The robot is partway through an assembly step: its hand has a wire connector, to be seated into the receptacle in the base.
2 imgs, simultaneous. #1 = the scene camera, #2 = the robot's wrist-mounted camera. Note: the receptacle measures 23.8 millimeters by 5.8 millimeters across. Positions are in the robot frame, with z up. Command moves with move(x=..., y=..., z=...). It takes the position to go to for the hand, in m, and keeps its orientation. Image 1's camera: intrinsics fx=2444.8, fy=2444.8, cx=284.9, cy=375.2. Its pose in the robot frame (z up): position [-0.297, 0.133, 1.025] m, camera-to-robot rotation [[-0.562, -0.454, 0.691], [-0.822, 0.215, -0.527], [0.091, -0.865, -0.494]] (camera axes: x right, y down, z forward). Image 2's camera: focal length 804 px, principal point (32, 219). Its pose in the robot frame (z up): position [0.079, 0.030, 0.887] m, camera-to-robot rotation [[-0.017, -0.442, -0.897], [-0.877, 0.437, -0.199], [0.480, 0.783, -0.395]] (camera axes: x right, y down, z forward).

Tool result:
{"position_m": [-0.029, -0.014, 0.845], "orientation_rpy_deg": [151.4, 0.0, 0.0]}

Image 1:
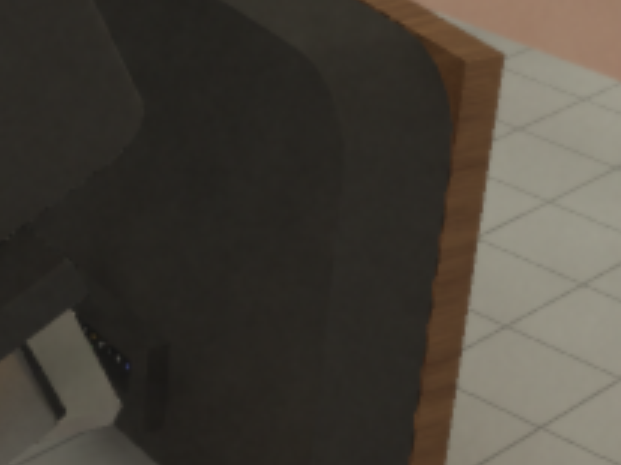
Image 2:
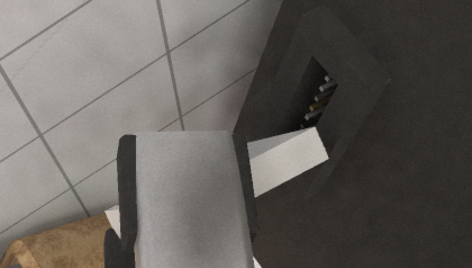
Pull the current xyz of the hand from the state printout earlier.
[-0.029, -0.014, 0.845]
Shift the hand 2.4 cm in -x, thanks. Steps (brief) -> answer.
Now at [-0.029, -0.014, 0.845]
Move by [-0.024, 0.000, 0.000]
x: -0.029 - 0.024 = -0.053
y: -0.014 + 0.000 = -0.014
z: 0.845 + 0.000 = 0.845
=> move(x=-0.053, y=-0.014, z=0.845)
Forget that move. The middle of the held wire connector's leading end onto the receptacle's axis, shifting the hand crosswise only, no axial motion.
move(x=-0.024, y=-0.014, z=0.843)
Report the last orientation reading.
[151.4, 0.0, 0.0]
